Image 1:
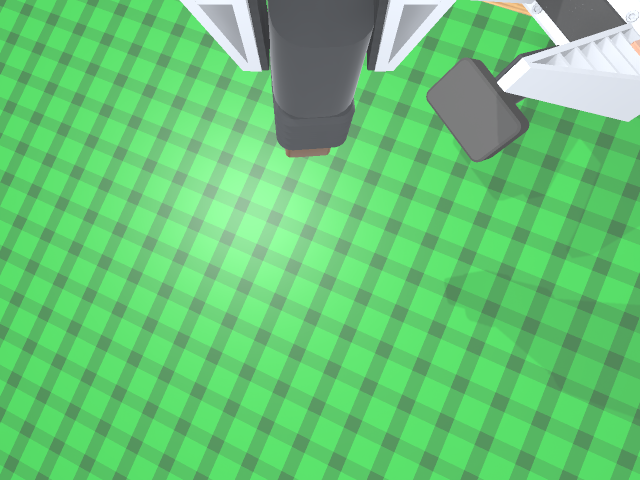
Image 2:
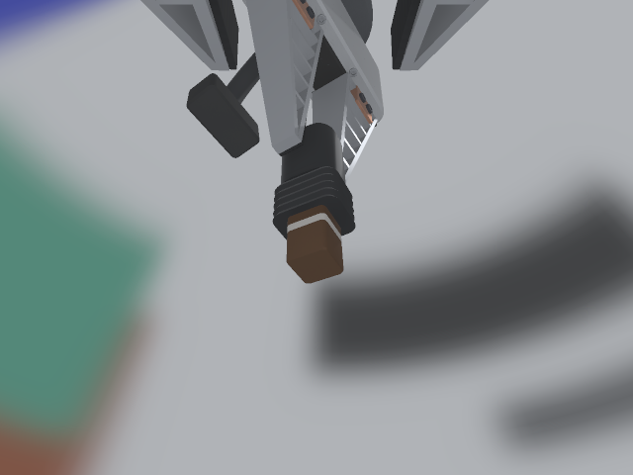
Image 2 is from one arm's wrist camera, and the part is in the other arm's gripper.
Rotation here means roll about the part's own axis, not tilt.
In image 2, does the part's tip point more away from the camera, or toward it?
toward

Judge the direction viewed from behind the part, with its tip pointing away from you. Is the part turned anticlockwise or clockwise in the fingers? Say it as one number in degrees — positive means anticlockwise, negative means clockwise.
+6.0

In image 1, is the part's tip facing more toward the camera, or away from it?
away
